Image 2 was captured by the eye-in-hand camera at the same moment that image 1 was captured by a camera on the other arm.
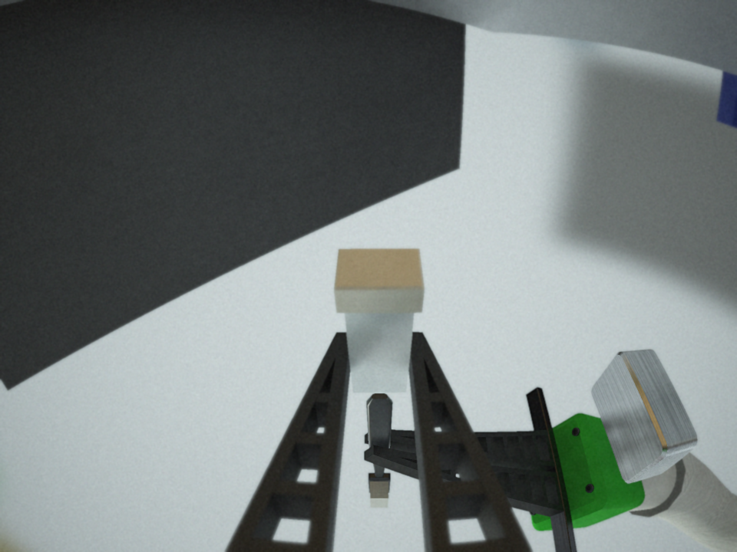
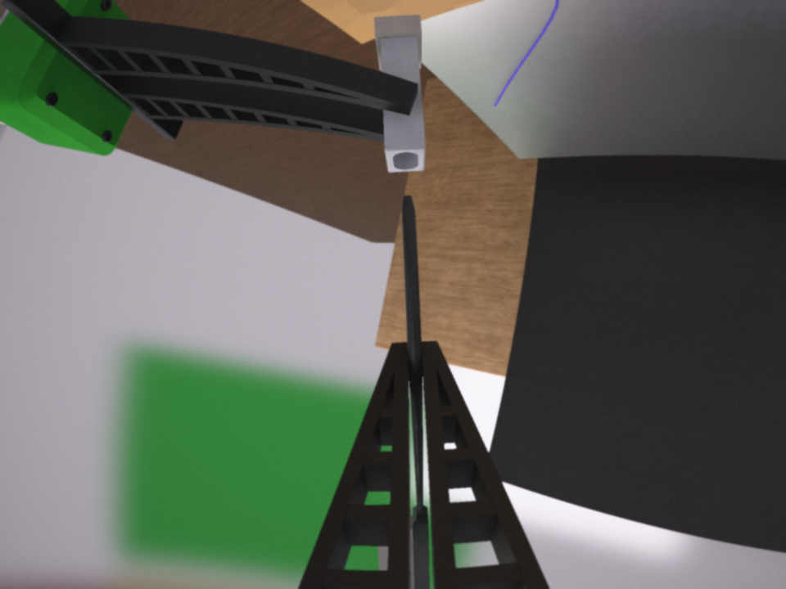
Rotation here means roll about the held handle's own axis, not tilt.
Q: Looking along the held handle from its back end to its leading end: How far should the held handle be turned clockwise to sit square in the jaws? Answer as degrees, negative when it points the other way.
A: 0
